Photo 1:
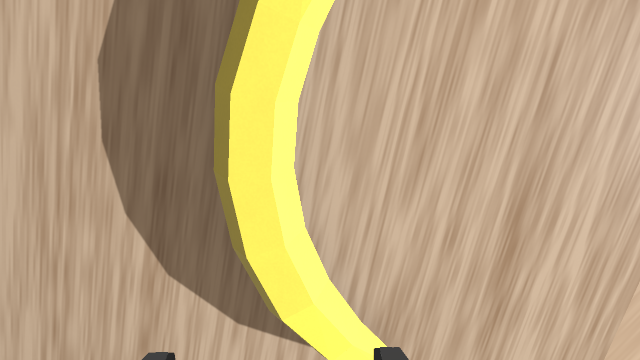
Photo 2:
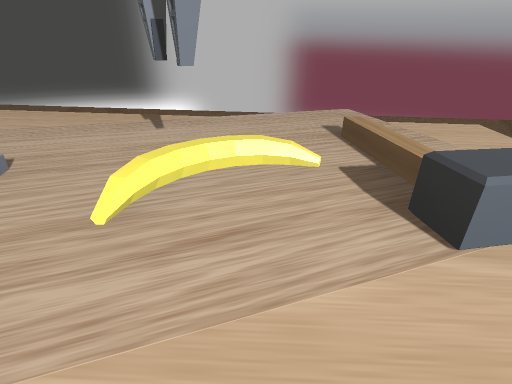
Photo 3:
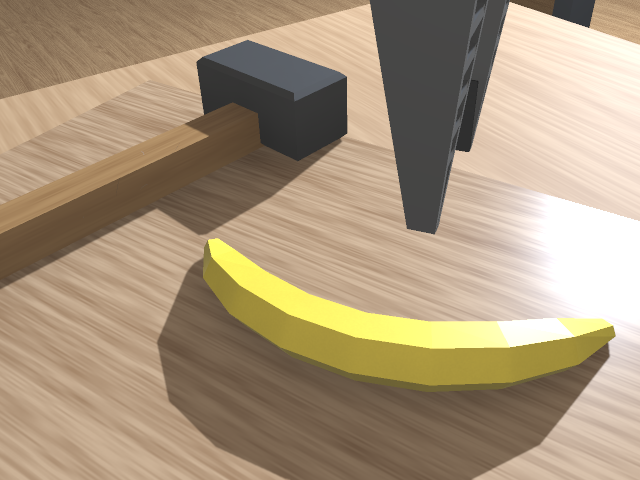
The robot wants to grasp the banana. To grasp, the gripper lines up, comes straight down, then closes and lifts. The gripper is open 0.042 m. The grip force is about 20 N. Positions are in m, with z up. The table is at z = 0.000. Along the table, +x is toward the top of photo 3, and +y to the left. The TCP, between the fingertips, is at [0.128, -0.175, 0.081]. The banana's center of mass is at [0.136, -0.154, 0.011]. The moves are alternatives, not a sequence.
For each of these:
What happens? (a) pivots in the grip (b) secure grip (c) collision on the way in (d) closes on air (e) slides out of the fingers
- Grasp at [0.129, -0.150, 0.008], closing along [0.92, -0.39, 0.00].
b
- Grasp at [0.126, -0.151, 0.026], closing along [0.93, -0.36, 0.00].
d
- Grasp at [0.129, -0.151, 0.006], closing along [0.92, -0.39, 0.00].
b
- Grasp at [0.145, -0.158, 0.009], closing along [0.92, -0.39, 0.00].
c
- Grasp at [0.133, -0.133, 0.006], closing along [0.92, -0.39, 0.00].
b
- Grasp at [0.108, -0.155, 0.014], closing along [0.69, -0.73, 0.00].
c
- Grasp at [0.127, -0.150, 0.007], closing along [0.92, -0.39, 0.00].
b
